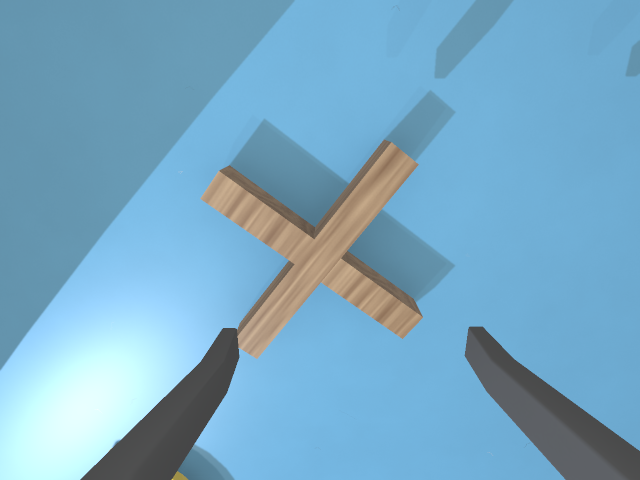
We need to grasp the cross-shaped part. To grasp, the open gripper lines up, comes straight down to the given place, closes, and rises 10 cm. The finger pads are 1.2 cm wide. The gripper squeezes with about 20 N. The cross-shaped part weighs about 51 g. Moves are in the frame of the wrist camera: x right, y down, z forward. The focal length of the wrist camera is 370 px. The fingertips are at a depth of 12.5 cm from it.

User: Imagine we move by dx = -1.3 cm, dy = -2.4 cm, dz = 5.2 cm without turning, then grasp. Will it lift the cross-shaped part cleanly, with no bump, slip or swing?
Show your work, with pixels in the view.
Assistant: Open fingertips: [235, 262] and [396, 261]
Their height above the table: 2.9 cm
Way in: clear.
Between the pads: nothing. They close 0.8 cm short of it.
Answer: No

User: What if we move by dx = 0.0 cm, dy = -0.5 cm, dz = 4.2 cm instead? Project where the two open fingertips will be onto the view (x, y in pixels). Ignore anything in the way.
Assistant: [258, 307] and [429, 306]

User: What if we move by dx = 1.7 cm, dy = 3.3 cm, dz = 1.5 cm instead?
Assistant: [291, 418] and [495, 417]
